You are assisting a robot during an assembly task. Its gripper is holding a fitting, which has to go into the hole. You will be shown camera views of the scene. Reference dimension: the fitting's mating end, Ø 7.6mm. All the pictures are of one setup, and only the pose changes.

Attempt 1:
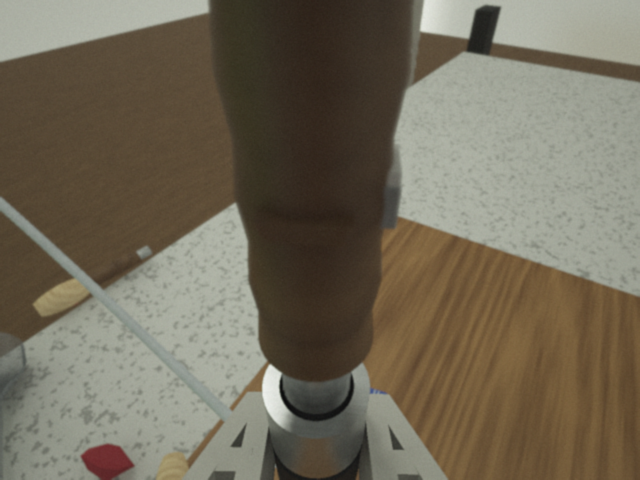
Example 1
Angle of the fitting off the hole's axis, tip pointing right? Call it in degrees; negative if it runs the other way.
0
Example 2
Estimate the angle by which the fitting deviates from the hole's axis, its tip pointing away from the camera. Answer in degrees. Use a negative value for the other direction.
0
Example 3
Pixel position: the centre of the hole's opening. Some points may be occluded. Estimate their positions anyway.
(316, 383)
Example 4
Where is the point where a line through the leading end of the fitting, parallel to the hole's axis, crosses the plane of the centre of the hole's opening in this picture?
(316, 383)
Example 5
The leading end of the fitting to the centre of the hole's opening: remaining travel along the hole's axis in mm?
0 mm

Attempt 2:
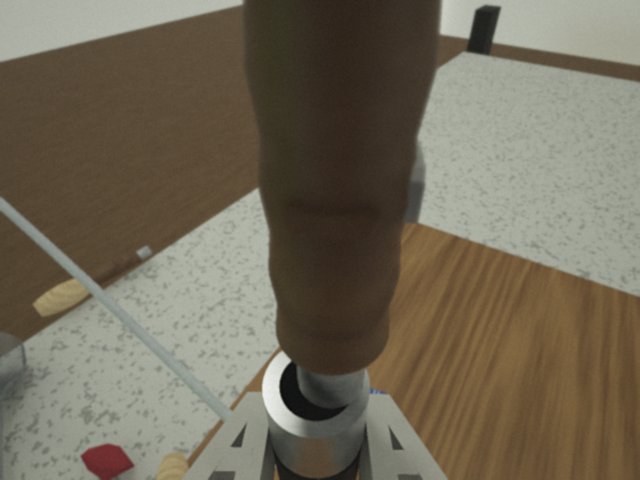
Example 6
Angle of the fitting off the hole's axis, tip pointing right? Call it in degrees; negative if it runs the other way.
0
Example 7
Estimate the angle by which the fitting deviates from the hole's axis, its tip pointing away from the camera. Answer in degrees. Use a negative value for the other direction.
0
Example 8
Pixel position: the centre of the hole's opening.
(316, 383)
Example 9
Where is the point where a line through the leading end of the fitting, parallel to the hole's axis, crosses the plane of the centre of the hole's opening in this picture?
(330, 378)
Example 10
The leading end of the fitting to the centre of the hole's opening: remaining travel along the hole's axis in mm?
0 mm

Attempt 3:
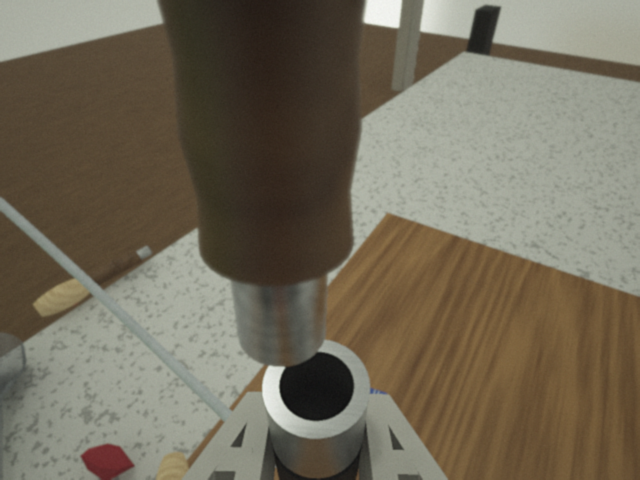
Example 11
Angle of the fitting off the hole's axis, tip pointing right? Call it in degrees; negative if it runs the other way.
-1
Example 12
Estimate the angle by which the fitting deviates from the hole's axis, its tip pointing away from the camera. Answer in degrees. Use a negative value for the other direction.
-7
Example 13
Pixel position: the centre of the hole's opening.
(316, 383)
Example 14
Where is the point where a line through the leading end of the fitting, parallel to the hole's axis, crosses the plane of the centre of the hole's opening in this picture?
(290, 408)
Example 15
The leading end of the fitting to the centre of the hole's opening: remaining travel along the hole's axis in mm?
13 mm

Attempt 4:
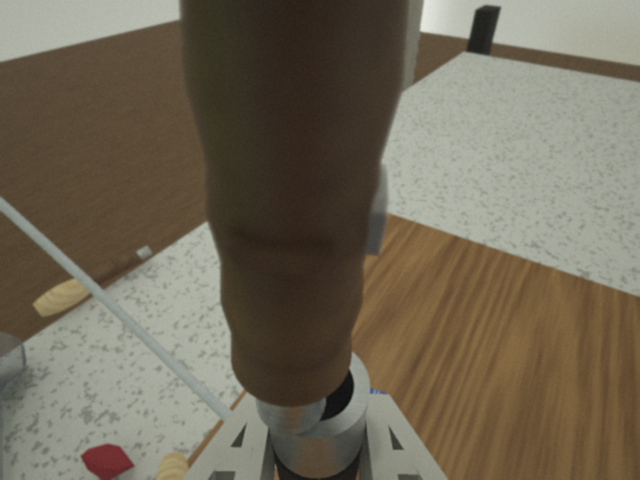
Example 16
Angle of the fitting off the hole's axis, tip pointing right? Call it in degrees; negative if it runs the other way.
-3
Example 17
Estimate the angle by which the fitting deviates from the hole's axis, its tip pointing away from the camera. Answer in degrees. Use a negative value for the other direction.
1
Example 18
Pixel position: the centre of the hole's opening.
(316, 383)
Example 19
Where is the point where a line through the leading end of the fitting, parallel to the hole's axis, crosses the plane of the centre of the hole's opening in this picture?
(291, 402)
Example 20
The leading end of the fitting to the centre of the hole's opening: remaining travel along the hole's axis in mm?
0 mm

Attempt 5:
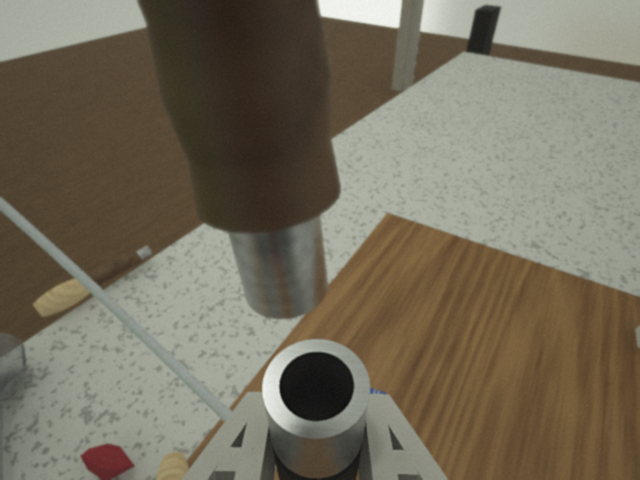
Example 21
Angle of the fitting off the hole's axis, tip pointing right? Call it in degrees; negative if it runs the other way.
5
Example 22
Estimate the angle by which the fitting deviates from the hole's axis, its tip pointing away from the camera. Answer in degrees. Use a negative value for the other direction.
-7
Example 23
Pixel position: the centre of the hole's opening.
(316, 383)
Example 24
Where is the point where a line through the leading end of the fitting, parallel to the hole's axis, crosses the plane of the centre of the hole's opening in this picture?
(294, 378)
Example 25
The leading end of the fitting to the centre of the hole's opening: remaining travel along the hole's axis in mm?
15 mm

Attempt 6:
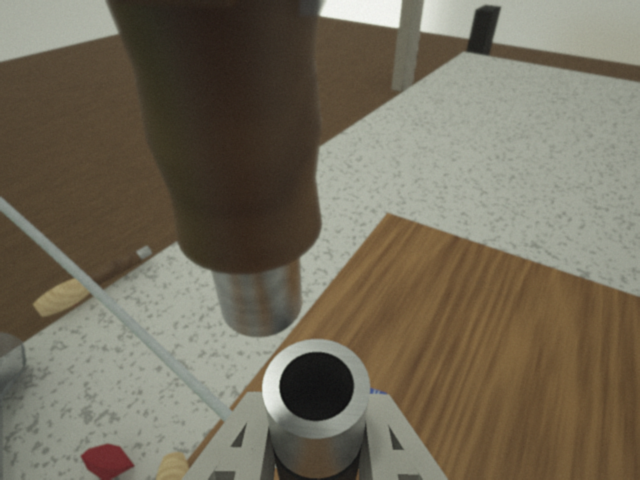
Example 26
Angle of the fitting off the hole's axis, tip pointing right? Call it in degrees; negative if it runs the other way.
0
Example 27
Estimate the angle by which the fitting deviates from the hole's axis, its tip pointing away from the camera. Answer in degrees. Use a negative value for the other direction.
0
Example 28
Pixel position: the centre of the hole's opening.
(316, 383)
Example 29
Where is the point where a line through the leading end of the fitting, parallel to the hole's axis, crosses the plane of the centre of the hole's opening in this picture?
(273, 378)
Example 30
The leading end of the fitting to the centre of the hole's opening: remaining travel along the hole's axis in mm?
13 mm

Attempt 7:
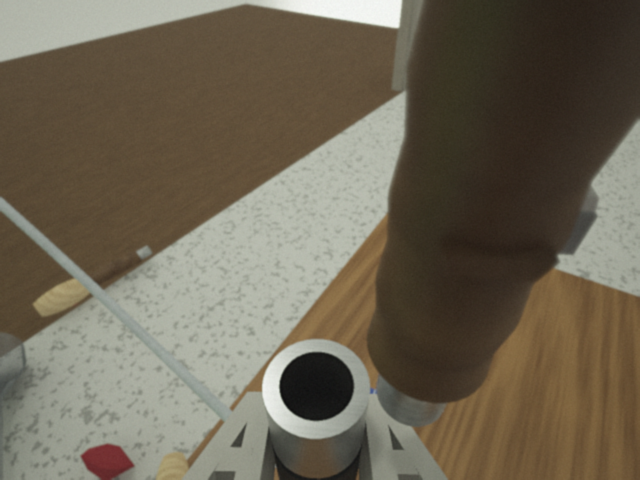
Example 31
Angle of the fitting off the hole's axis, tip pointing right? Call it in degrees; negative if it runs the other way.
-1
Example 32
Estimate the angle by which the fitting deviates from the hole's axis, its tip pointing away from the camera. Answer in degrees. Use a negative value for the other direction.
3
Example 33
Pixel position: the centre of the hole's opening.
(316, 383)
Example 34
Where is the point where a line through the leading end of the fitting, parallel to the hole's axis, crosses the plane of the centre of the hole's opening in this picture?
(409, 396)
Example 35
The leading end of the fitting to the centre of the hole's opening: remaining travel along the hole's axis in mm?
1 mm

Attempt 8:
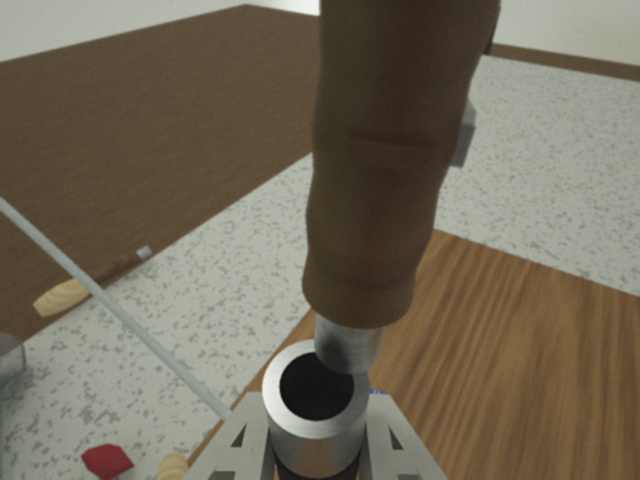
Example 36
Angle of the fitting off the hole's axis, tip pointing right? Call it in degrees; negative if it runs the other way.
-4
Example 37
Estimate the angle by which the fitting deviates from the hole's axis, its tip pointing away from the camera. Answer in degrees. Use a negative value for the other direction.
-3
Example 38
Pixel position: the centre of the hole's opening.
(316, 383)
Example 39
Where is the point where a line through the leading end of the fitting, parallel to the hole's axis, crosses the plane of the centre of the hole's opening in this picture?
(345, 359)
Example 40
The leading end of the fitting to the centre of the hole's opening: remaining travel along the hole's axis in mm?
3 mm
